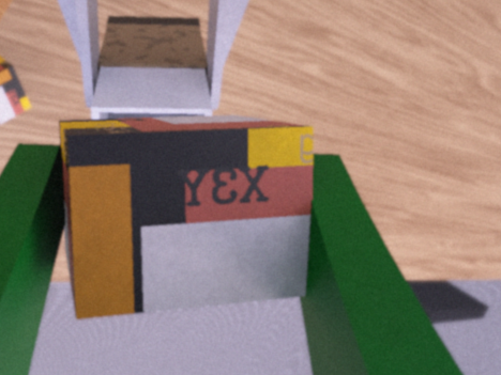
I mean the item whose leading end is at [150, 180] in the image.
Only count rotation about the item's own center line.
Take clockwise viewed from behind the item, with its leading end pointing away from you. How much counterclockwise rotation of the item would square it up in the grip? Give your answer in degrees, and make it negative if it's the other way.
-3

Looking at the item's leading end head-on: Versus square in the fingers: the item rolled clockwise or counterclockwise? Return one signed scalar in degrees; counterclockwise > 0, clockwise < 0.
-3
